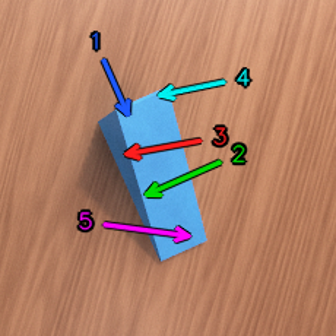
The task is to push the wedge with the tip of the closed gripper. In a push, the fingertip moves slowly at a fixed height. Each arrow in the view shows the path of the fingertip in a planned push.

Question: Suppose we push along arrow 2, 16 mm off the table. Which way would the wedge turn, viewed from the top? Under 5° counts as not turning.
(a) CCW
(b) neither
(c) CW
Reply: c
